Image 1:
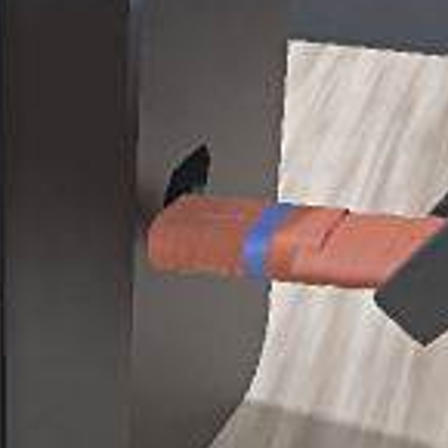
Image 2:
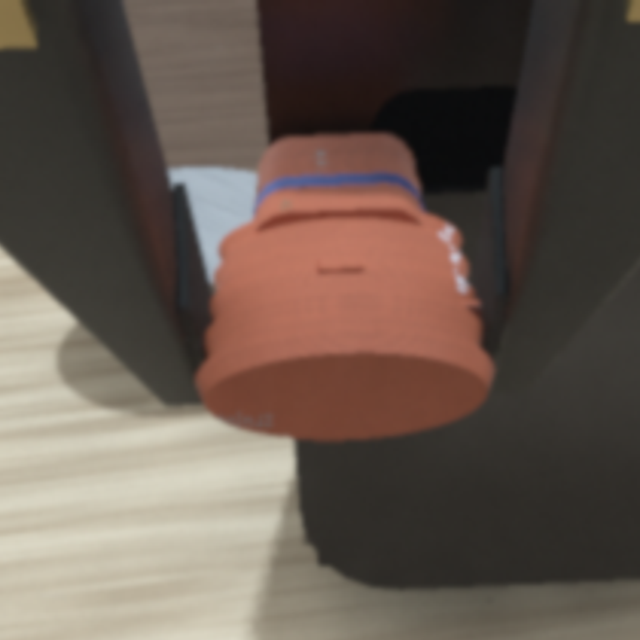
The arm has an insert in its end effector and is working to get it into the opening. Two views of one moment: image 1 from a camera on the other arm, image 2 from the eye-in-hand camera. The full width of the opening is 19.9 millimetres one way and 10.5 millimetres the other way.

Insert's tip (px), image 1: (168, 230)
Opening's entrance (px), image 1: (187, 185)
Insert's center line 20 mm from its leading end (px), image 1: (293, 242)
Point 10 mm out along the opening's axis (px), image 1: (245, 197)
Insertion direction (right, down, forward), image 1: [-0.88, -0.19, 0.43]
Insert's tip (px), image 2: (336, 175)
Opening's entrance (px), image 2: (456, 142)
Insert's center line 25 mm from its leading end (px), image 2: (339, 251)
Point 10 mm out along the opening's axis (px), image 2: (463, 180)
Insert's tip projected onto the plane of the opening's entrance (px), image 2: (336, 166)
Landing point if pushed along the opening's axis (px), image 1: (154, 227)

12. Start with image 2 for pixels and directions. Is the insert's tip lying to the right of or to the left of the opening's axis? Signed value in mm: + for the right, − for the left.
-13.6

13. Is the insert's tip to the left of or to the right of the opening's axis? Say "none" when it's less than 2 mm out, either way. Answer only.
Left

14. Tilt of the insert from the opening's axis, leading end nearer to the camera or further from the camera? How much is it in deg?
Further, 6°

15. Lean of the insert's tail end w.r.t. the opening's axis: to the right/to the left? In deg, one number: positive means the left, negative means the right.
-1

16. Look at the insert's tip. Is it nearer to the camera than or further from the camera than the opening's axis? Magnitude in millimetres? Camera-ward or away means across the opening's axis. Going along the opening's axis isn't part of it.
Further, 0.2 mm

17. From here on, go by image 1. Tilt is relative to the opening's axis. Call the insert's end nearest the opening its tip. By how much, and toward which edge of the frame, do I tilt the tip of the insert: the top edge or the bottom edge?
6° toward the top edge

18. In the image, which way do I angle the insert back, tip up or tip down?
Tip up
